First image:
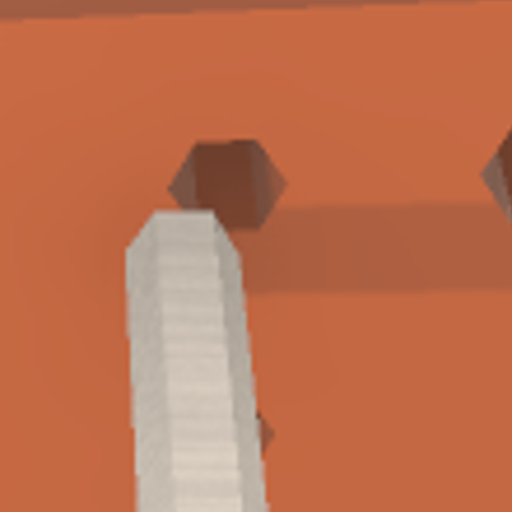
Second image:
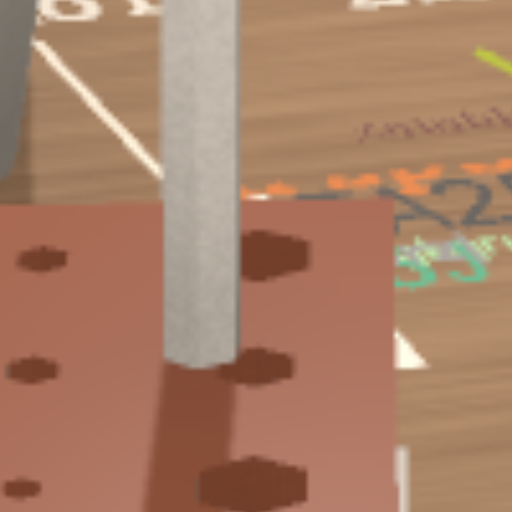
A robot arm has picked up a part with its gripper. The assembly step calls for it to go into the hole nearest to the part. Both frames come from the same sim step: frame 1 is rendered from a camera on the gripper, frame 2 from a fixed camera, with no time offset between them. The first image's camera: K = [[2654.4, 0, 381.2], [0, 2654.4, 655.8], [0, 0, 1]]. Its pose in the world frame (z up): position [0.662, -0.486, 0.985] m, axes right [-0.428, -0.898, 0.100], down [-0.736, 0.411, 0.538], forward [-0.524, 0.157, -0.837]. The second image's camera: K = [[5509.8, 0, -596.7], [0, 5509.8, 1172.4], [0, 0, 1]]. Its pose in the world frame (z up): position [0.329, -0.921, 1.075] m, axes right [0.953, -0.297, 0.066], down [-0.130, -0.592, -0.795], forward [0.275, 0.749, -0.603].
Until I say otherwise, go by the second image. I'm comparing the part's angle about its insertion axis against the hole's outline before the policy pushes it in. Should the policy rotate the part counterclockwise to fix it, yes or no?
Yes.
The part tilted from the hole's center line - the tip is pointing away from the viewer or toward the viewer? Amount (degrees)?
0°
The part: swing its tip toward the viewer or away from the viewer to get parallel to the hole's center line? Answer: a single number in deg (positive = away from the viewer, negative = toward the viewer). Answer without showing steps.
0
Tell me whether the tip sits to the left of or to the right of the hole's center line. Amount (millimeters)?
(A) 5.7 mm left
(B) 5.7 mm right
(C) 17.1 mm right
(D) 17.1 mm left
A
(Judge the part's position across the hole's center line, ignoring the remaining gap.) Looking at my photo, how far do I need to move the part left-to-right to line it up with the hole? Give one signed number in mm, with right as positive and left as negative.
+5.7 mm
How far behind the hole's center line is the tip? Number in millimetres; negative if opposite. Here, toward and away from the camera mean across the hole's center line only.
3.8
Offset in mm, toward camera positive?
-3.8 mm
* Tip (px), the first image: (182,254)
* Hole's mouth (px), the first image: (227,186)
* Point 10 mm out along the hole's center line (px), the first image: (235,259)
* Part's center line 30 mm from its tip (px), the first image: (201,493)
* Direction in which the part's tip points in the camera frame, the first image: [-0.10, -0.66, 0.74]
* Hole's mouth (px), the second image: (255,367)
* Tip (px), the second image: (202,350)
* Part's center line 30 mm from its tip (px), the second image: (201,91)
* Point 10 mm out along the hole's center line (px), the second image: (256,282)
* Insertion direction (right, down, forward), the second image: [0.09, 0.81, 0.58]
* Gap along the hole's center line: 0.1 mm
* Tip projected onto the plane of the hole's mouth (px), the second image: (202,351)
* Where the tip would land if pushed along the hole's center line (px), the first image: (182,253)
